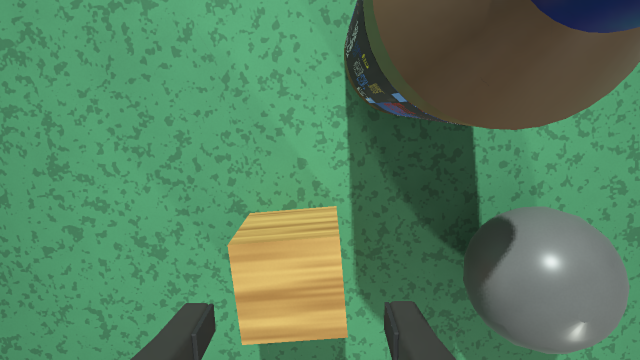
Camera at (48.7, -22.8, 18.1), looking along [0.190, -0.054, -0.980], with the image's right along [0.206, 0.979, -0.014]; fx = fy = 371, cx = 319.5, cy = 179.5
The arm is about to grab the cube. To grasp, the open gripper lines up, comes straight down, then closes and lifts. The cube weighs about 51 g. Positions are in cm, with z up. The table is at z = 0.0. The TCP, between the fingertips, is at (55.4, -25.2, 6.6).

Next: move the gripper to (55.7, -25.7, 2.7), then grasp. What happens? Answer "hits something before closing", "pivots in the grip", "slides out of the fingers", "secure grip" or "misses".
secure grip

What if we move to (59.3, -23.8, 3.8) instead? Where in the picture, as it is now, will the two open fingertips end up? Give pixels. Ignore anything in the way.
(287, 355) and (421, 354)

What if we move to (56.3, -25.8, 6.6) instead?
(202, 341) and (368, 340)
